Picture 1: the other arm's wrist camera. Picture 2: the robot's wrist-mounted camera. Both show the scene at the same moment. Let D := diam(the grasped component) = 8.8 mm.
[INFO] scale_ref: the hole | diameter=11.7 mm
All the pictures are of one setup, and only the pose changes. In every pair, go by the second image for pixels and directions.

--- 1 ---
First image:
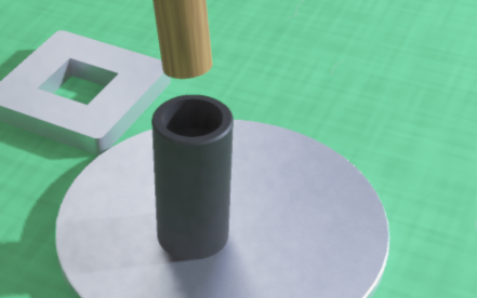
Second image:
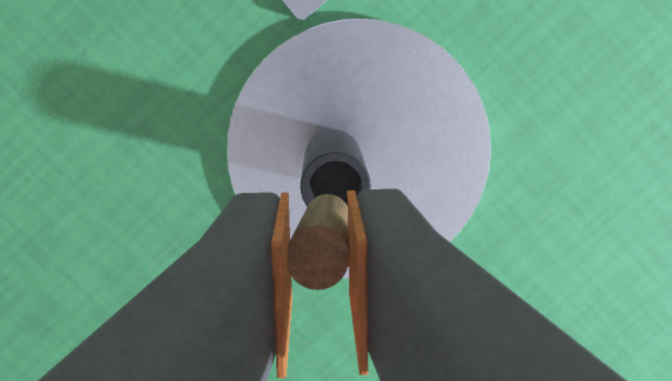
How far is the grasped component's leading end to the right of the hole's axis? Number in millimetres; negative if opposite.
-2.1

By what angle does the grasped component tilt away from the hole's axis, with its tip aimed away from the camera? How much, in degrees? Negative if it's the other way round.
8.6

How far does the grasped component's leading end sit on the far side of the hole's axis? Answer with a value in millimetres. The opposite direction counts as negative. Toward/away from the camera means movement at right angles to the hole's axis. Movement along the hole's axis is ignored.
2.3

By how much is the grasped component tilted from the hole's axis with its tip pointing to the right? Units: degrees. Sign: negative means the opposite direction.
2.6

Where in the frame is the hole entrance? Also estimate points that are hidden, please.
(335, 187)

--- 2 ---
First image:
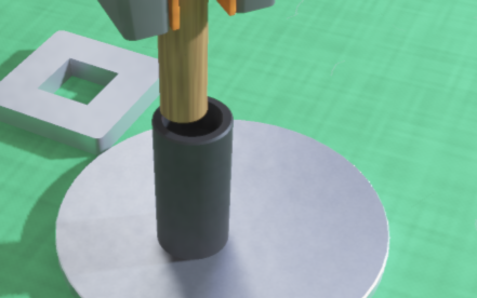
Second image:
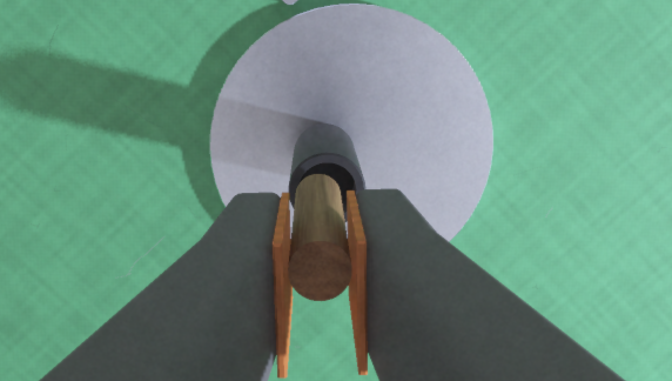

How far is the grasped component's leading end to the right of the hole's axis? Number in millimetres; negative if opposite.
-1.8

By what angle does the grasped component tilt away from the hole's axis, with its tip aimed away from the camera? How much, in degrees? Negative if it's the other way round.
0.0

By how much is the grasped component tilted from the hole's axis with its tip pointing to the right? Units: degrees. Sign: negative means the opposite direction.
0.0

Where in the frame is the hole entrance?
(327, 190)

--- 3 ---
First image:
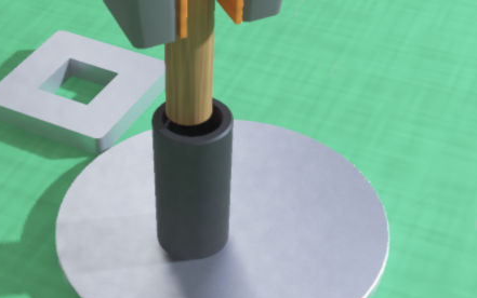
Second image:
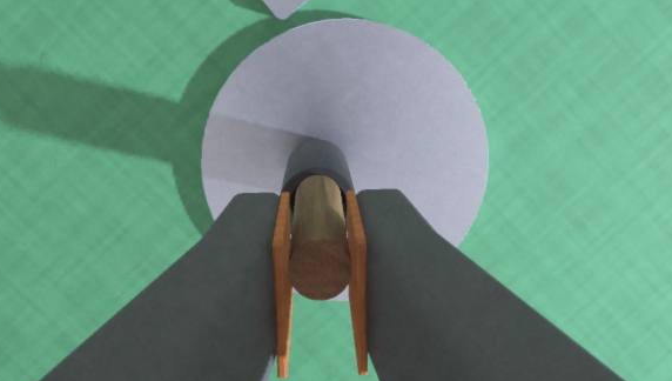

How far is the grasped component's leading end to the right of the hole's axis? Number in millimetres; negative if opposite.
0.1

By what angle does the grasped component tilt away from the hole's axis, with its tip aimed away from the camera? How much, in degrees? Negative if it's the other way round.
-1.5

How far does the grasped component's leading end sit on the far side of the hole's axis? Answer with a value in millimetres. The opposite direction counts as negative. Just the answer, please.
-2.0

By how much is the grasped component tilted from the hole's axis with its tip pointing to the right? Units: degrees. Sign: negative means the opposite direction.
0.0

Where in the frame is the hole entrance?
(318, 206)

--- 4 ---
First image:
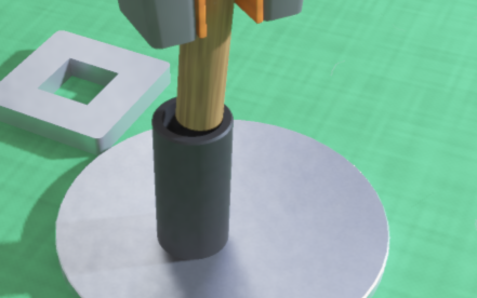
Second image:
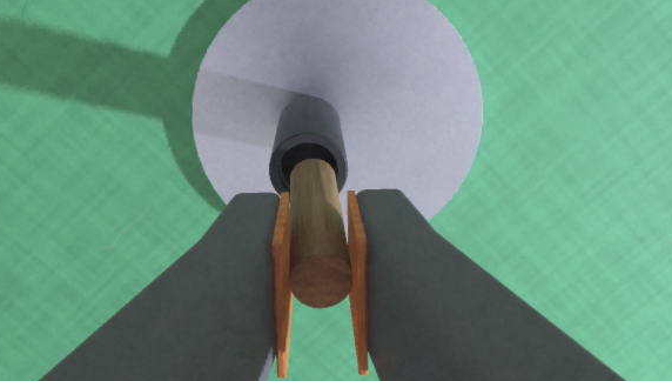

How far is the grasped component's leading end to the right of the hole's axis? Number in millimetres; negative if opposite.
0.8

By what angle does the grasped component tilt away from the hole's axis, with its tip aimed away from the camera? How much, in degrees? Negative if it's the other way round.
-3.5

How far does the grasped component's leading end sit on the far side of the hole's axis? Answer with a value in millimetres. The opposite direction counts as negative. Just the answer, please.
1.3

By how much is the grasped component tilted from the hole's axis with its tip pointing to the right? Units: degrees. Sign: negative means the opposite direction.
-2.1

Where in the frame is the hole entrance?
(308, 171)
